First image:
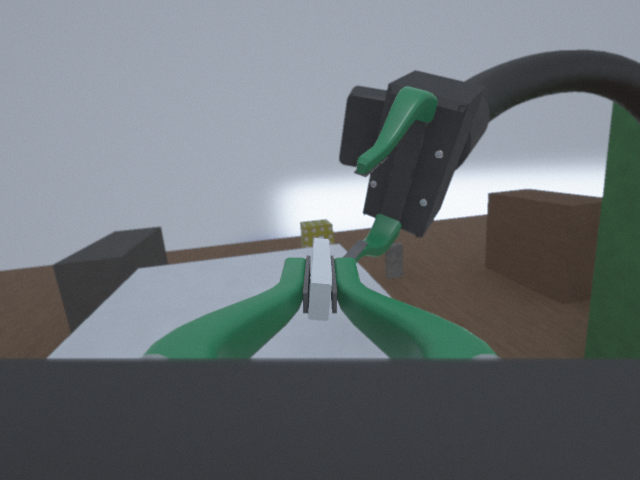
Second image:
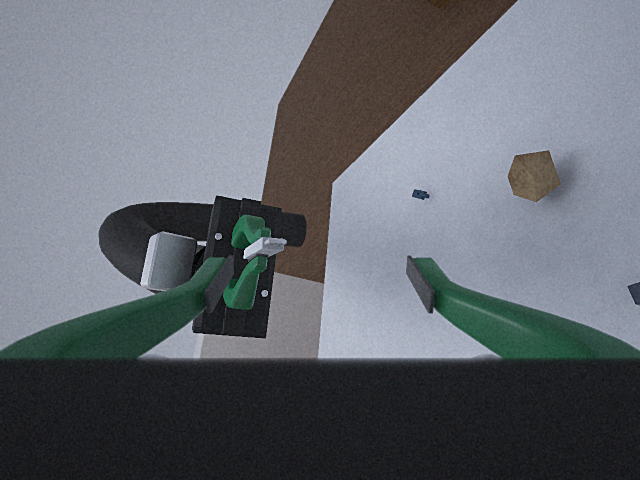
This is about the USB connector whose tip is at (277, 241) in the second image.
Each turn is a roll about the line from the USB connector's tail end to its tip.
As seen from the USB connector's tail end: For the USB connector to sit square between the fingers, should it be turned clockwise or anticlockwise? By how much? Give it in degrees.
Anticlockwise, 5 degrees

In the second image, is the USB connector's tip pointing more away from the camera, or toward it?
Toward

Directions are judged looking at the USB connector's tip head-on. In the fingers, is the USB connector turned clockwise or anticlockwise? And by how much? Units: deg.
Anticlockwise, 5 degrees

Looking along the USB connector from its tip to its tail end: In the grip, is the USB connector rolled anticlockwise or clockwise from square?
Anticlockwise
